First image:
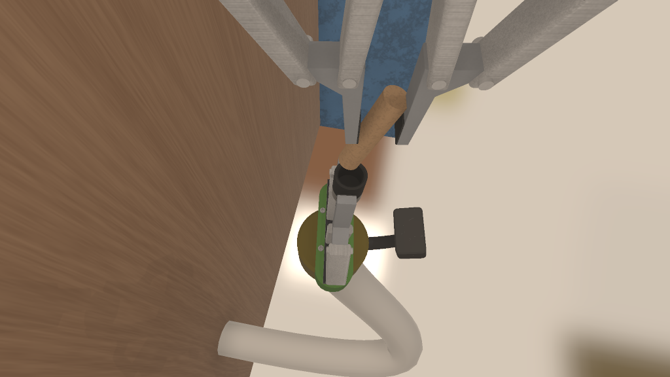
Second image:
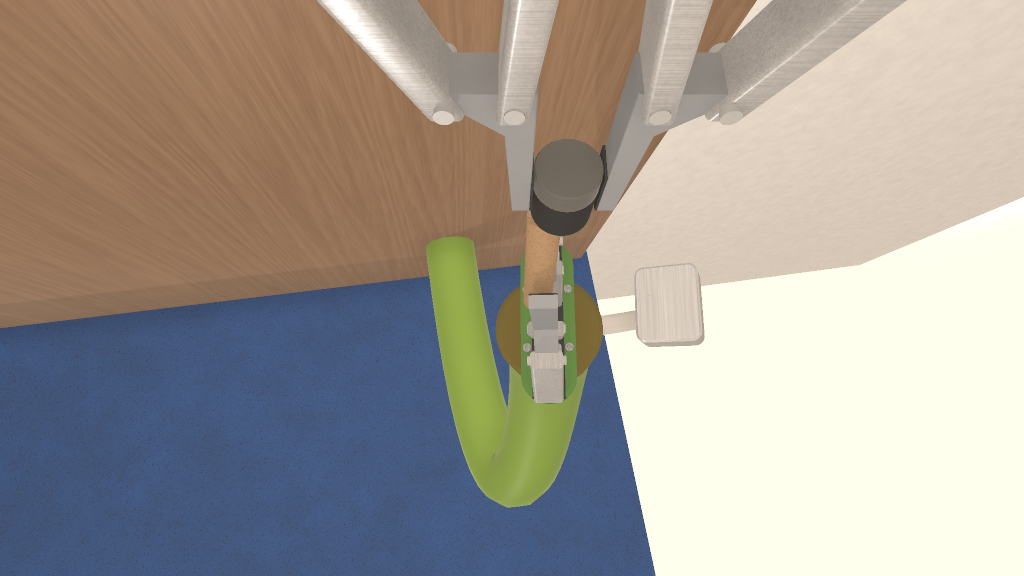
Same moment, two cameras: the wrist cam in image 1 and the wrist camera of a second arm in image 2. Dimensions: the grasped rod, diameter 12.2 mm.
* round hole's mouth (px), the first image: (351, 174)
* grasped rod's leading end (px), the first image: (348, 160)
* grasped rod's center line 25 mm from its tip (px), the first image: (367, 135)
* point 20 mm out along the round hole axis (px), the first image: (355, 155)
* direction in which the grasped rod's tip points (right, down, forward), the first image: [-0.32, 0.40, 0.86]
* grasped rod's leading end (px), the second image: (544, 215)
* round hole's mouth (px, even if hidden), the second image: (560, 209)
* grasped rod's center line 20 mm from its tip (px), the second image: (541, 251)
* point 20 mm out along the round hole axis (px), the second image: (554, 235)
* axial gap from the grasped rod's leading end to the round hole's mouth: 8 mm
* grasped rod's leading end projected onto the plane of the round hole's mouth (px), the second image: (546, 203)
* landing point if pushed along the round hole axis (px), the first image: (347, 167)
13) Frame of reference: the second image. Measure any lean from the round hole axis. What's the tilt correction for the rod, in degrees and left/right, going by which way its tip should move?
3° right
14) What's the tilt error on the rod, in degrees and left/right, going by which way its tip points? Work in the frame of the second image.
3° left
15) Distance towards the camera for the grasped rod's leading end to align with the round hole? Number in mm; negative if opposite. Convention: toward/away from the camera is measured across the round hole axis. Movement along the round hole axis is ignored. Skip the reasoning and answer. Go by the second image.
+1
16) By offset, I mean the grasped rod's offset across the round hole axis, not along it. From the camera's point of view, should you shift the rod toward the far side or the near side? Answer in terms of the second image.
The near side
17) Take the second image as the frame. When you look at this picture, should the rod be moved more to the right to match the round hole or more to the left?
right
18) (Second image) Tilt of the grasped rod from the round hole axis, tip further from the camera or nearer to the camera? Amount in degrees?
further, 15 deg
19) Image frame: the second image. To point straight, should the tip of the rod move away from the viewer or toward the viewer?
toward
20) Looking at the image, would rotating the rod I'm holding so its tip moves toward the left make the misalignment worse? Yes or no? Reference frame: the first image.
Yes
